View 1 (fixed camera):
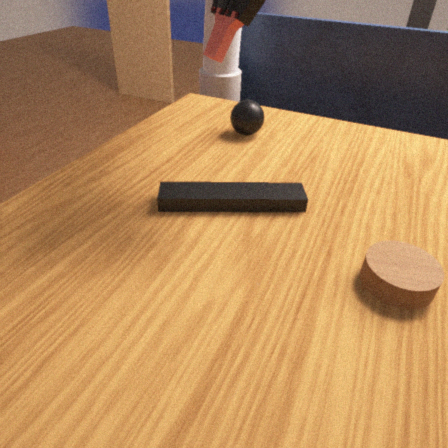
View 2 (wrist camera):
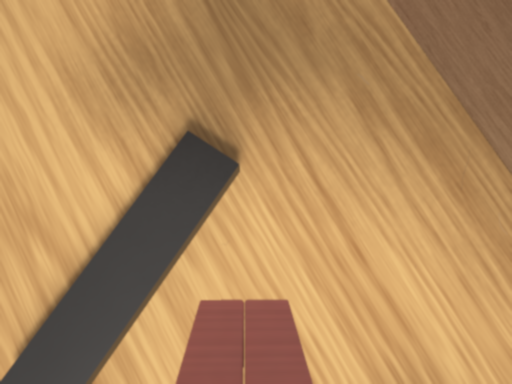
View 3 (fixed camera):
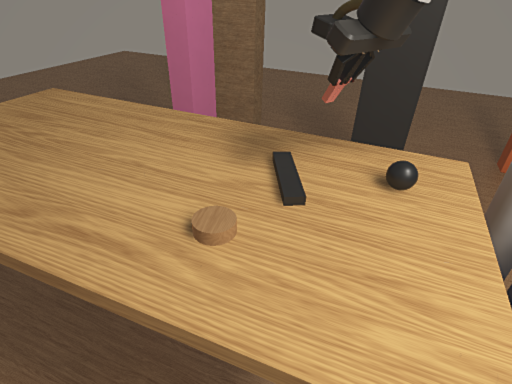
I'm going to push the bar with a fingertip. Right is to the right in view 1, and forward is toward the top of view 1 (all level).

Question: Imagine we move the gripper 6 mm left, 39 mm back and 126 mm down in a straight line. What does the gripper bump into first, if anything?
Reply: The bar
